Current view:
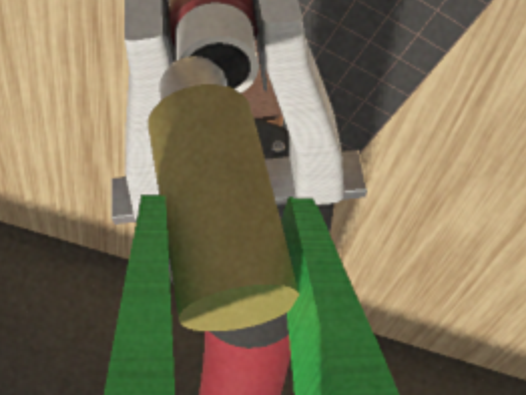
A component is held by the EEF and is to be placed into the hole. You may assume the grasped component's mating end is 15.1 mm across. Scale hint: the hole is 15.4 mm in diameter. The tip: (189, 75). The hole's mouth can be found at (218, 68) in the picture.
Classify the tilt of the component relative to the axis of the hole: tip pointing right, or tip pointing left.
Left

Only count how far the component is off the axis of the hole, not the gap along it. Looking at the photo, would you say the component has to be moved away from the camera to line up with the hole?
Yes

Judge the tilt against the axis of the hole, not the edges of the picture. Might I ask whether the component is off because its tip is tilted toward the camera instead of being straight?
Yes
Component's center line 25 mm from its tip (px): (209, 164)
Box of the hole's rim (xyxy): [185, 42, 251, 93]
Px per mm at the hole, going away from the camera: 3.3
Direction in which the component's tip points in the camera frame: [-0.15, -0.91, 0.38]
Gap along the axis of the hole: 3.6 mm
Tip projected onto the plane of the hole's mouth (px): (189, 65)
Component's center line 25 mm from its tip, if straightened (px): (194, 153)
